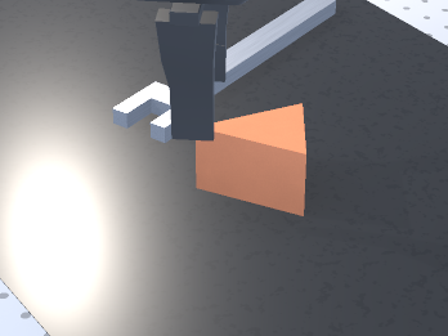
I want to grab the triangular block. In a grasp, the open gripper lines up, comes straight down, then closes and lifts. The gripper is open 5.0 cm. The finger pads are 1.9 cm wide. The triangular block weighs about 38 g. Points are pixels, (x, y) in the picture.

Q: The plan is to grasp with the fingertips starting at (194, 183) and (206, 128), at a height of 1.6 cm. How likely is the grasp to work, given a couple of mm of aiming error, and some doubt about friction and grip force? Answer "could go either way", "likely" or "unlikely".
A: likely
